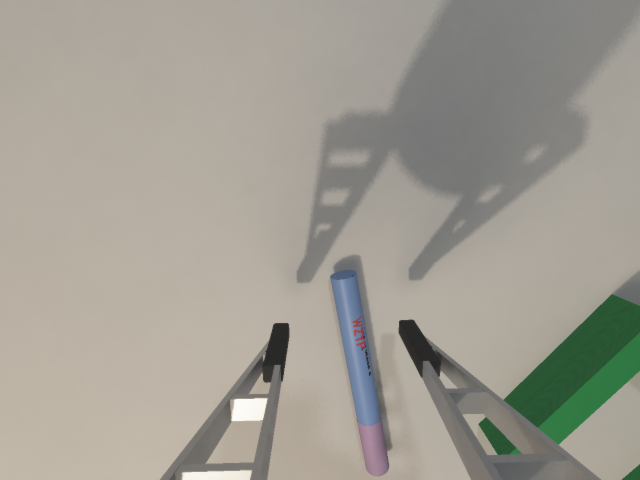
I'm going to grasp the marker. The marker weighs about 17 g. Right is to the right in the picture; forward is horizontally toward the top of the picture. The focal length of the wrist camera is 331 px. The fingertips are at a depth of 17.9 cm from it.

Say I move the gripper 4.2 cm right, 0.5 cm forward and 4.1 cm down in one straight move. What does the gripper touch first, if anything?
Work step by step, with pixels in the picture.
Path of the gripper's tip: [344, 328] to [402, 290]
Height above the table: 3.2 cm to -0.9 cm
After 3.7 cm, a finger hits the marker at [335, 300].
Answer: The marker
